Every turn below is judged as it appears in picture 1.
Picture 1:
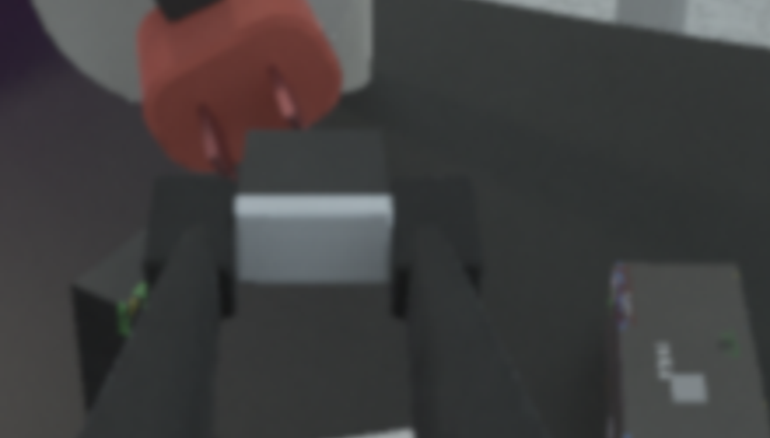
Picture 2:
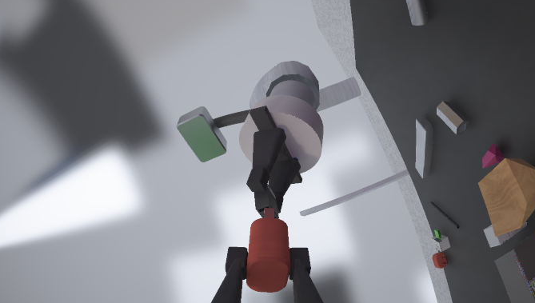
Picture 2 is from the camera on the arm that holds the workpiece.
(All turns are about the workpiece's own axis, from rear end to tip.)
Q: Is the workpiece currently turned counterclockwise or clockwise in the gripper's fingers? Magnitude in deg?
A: counterclockwise, 4°
